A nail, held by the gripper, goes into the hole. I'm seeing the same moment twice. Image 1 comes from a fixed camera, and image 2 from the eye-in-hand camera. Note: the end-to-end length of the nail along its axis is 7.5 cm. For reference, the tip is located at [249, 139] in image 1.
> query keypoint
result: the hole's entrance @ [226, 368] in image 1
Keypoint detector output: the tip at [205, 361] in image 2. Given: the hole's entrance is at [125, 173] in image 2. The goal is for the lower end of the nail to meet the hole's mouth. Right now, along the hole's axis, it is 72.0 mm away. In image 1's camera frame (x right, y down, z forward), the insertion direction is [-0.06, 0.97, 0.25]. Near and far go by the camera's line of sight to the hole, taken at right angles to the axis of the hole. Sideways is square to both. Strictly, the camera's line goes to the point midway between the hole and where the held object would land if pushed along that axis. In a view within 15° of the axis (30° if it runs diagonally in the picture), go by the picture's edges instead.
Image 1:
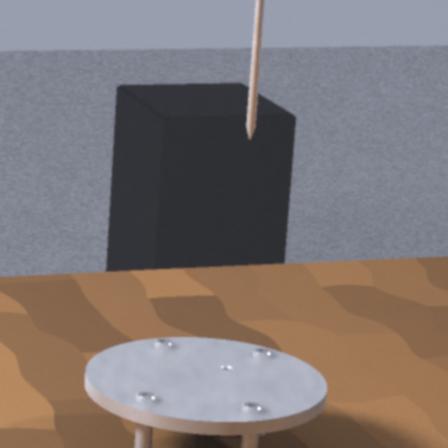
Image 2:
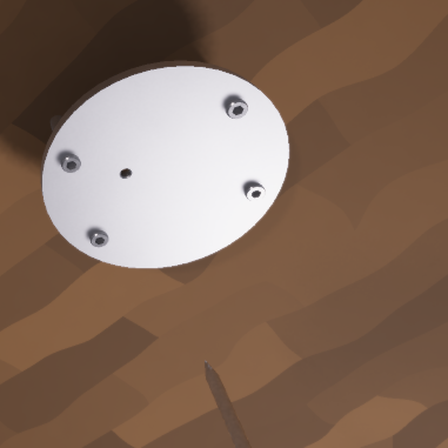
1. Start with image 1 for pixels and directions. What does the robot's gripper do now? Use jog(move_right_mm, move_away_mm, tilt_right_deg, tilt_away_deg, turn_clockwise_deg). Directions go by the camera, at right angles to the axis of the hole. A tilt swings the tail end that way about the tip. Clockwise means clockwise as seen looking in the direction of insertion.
jog(-2.1, -0.9, 0, 0, 0)
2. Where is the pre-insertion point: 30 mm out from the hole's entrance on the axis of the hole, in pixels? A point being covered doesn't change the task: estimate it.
[233, 274]
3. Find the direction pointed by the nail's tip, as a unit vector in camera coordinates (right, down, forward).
[-0.06, 0.97, 0.25]
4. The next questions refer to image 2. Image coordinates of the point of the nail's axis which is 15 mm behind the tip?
[234, 427]
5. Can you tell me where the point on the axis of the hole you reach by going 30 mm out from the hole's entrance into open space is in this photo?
[153, 236]
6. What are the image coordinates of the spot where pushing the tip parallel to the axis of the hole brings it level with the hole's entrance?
[120, 169]
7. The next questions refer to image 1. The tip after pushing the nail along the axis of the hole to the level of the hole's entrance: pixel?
[233, 367]
